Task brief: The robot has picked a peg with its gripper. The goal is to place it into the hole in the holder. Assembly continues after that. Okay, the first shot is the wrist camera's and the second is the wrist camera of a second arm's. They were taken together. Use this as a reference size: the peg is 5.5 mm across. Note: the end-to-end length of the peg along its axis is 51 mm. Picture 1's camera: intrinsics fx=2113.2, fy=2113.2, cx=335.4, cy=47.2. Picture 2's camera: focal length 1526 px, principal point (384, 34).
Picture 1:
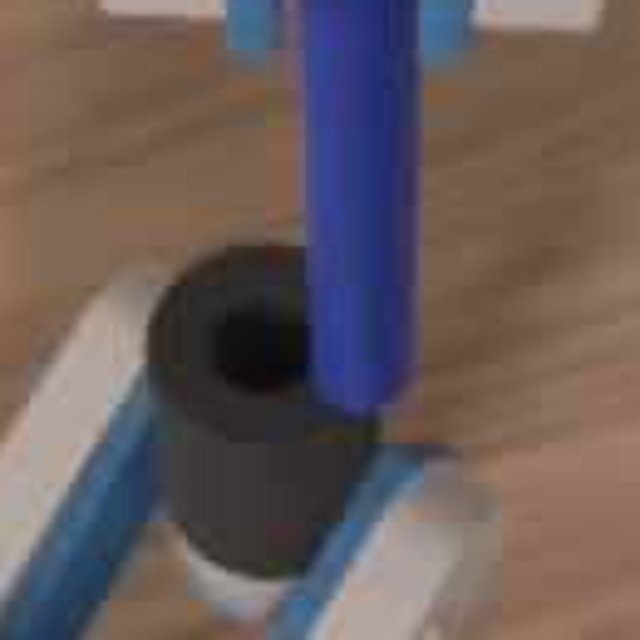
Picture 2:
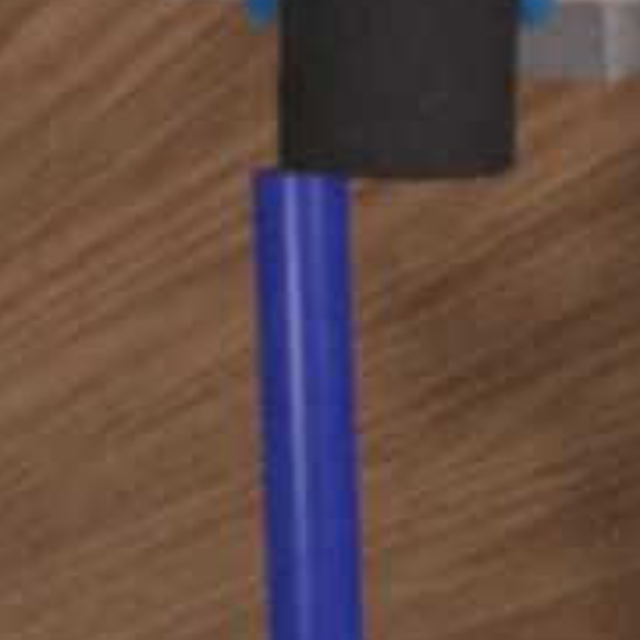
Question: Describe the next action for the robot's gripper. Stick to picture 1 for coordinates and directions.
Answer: Tilt the peg's back end 3° closer to the camera, pivoting on its tip. Move the peg 0.5 cm left and 0.2 cm farther from the camera. Then slide it straight in.
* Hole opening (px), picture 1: (264, 340)
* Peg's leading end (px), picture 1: (364, 367)
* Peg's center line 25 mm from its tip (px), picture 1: (360, 67)
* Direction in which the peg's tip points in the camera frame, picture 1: [0.02, 0.65, 0.76]
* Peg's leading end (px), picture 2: (299, 170)
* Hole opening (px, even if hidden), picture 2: (395, 169)
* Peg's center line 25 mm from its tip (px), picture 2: (314, 603)
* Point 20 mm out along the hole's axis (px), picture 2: (390, 528)
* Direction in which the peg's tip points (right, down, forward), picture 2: [-0.03, -1.00, -0.04]
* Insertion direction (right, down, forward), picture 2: [0.02, -1.00, -0.01]
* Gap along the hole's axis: 0.0 cm
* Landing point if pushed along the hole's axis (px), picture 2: (299, 164)
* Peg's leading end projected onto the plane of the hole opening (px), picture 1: (364, 370)
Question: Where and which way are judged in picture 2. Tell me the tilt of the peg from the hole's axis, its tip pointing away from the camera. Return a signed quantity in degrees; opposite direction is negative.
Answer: -2
